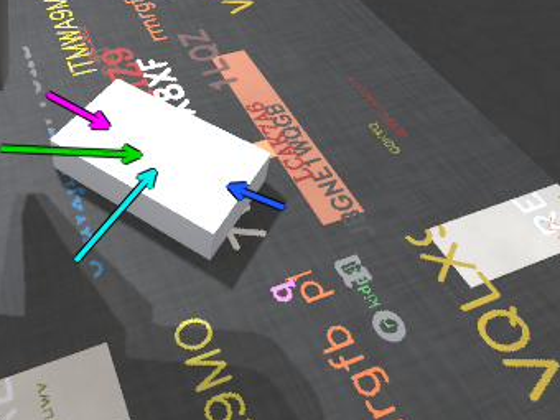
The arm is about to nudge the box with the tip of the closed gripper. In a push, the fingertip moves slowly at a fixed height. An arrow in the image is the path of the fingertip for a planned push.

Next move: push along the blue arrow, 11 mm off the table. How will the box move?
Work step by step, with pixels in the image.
The push goes from [282, 207] to [230, 186].
In the image, it goes mostly left.
The center of mass is at [159, 160].
The push's line passes through the center of mass.
Pushing left, through the center of mass, slides it with almost no turn.
Answer: It slides along with almost no turn.
